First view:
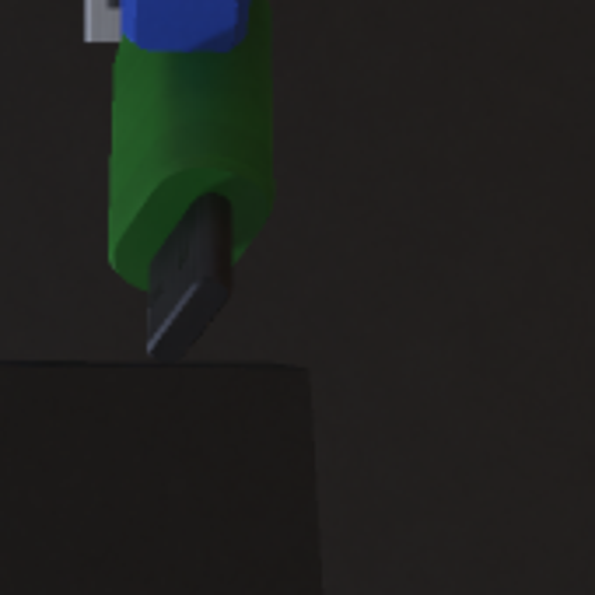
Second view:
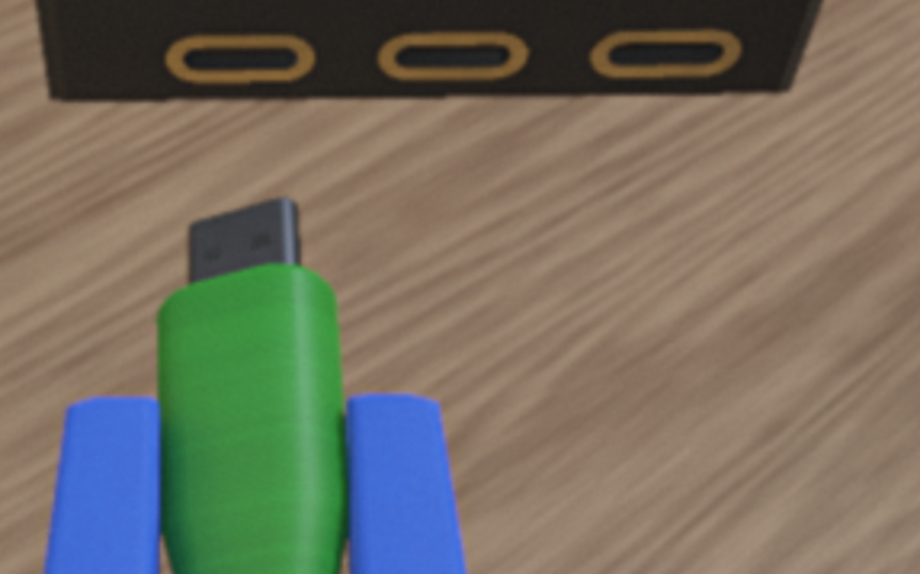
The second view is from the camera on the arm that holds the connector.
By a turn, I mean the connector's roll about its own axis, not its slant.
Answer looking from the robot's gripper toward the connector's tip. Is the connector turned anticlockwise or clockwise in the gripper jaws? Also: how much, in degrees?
23.4 degrees anticlockwise
